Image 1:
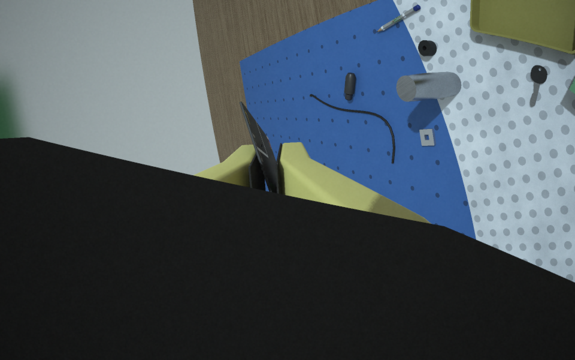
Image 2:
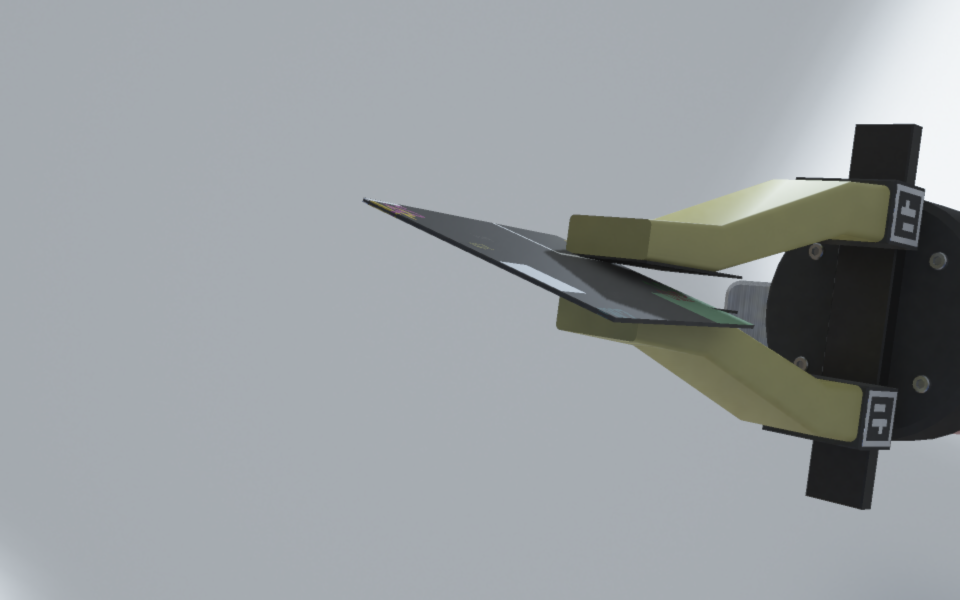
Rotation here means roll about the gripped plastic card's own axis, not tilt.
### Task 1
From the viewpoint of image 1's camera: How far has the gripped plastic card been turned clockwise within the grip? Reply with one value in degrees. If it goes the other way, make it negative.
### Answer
-16.6
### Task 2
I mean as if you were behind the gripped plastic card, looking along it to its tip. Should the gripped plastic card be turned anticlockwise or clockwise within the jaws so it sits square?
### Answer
Clockwise
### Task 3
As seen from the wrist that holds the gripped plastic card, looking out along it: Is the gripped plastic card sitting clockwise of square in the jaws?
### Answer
No
